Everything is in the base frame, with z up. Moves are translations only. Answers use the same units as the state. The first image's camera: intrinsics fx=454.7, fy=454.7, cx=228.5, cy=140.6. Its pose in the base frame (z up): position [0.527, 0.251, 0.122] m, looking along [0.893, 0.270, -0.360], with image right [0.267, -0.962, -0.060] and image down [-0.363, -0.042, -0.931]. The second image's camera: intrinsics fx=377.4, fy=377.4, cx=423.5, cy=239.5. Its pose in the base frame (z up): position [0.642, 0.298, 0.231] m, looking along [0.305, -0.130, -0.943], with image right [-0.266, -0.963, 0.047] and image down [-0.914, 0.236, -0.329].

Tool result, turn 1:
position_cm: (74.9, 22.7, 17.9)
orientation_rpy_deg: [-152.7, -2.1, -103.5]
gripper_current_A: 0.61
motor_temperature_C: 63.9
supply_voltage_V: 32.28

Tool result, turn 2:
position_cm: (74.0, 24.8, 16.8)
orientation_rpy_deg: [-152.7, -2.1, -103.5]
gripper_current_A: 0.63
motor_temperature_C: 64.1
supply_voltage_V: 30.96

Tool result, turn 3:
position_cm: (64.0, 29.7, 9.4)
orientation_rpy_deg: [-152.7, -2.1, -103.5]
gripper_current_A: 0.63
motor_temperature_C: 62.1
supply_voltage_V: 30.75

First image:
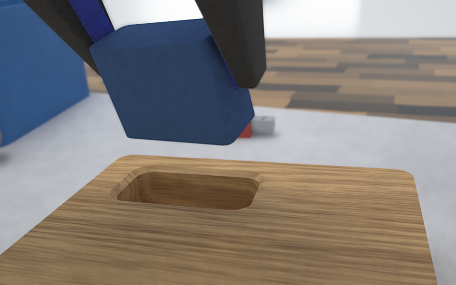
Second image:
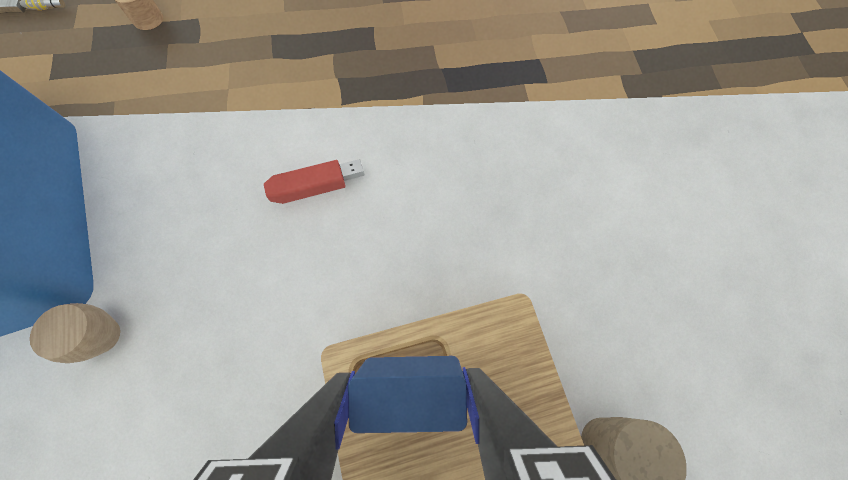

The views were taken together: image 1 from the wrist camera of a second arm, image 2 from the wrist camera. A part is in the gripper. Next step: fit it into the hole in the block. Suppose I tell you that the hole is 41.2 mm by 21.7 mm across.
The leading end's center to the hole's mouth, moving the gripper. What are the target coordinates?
(64.2, 30.0, 7.4)

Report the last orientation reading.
[-152.7, -2.1, -103.5]

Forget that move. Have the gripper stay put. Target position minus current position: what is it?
(0.0, 0.0, 0.0)
